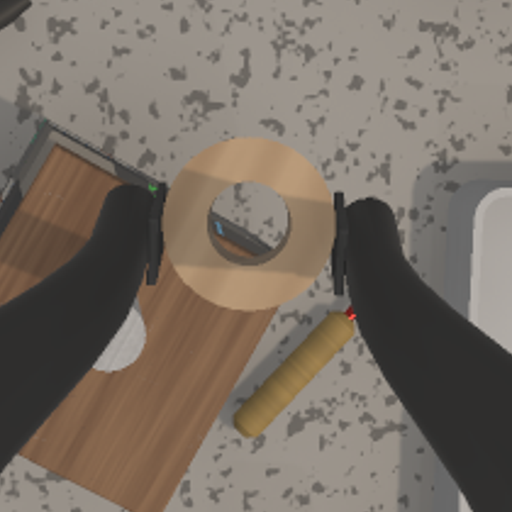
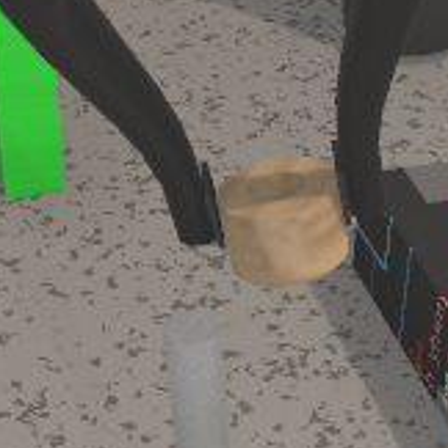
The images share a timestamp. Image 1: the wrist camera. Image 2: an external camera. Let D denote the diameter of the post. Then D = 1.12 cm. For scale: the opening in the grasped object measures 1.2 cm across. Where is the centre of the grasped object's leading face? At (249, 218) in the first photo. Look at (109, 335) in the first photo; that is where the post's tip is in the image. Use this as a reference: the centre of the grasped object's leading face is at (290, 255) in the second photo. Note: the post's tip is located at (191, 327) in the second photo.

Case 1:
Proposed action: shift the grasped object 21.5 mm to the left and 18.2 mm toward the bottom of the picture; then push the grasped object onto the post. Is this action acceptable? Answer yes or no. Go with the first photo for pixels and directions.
No. Tilt the grasped object's tail end 8° to the right and 3° toward the bottom of the picture, pivoting on its leading end. Then make that move, and slide it straight on.
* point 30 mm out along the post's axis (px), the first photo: (113, 381)
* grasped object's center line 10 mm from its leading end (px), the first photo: (249, 221)
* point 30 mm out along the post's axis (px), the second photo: (178, 192)
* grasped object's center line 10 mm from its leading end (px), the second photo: (281, 212)
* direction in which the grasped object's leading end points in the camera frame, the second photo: [0.15, 0.74, 0.65]
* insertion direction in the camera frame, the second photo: [0.01, 0.73, 0.68]
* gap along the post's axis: 3.2 mm
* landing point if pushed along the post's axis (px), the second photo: (290, 268)
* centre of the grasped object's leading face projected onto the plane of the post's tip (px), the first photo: (246, 216)
